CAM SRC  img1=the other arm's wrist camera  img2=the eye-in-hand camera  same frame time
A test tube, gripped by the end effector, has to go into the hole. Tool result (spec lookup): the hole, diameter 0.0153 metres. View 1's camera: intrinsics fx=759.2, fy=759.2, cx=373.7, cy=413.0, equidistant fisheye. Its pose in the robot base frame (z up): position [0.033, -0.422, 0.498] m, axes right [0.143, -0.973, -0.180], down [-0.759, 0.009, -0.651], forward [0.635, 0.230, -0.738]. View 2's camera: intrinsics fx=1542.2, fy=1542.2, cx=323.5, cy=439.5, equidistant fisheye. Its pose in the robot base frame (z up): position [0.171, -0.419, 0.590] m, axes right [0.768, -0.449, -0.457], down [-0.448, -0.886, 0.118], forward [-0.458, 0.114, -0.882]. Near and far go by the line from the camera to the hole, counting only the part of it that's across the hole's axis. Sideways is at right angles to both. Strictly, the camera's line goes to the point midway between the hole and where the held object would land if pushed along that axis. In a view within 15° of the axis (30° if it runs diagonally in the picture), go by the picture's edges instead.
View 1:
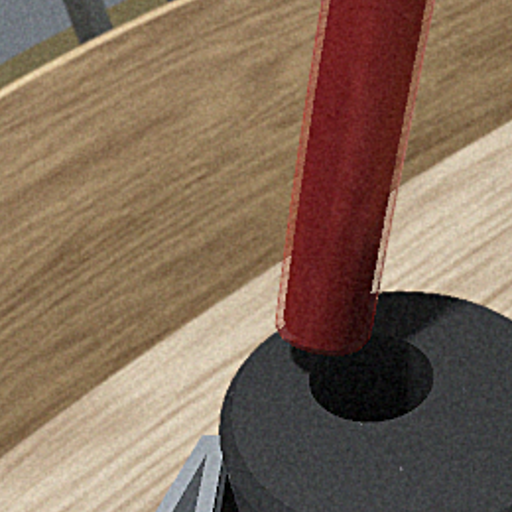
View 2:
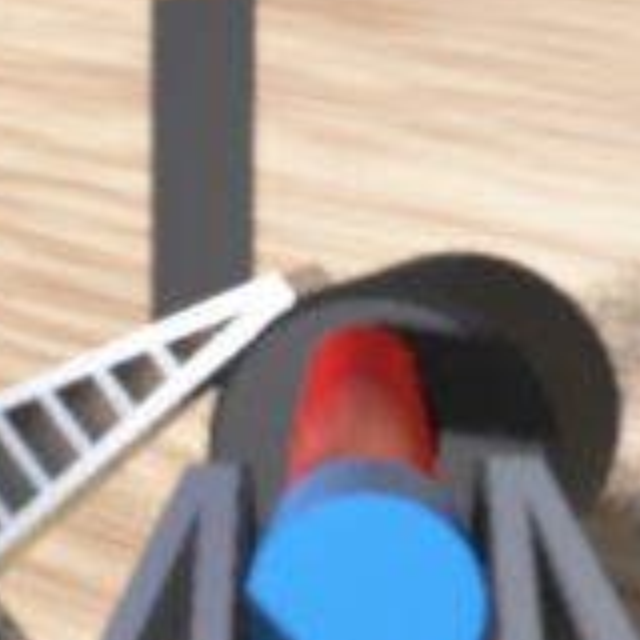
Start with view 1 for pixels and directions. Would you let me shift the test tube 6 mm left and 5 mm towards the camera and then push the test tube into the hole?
No. That move goes the wrong way. Tilt the test tube's rear end 13 degrees left and 14 degrees towards the camera, pivoting on its tip. Shift the test tube 6 mm right and 5 mm towards the camera. Then guide it straight in.
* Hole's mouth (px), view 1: (371, 376)
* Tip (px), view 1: (321, 334)
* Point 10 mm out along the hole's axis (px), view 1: (367, 312)
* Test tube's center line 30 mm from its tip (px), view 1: (361, 92)
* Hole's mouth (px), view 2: (376, 434)
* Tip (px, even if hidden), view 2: (360, 376)
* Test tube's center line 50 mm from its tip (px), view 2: (363, 485)
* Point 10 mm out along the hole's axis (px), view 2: (346, 453)
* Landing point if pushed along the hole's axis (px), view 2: (370, 371)
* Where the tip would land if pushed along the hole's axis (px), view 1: (324, 354)
